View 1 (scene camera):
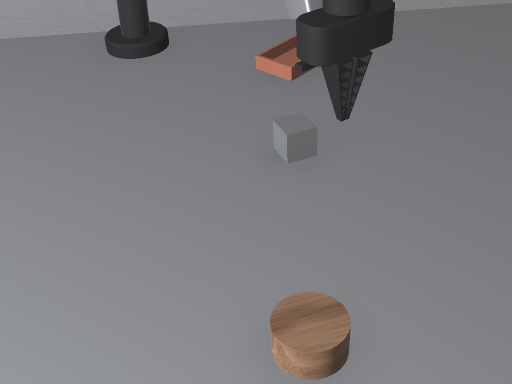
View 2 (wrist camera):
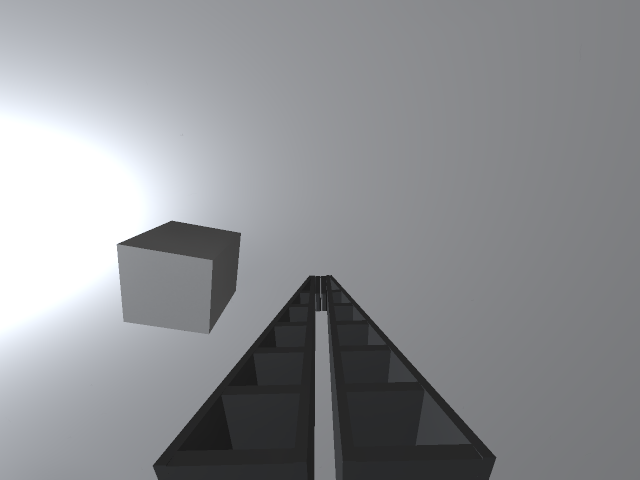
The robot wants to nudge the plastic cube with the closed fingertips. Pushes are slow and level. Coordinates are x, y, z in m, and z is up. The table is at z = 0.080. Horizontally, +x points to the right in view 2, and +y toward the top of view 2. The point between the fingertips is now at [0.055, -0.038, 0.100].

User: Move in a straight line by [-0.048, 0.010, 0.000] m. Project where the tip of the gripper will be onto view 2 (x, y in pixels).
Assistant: [211, 263]

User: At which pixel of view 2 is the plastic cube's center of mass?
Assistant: [188, 272]

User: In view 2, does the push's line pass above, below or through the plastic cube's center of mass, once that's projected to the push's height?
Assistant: Above it

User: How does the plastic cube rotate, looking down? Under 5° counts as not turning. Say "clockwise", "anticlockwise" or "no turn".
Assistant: anticlockwise

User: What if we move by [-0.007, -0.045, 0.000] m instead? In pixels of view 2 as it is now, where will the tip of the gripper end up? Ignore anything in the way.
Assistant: [307, 360]

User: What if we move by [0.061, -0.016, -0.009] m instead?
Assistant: [438, 301]

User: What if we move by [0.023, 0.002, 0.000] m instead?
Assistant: [370, 279]

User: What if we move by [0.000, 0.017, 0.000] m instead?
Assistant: [320, 249]

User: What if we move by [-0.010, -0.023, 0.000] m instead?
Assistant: [300, 325]
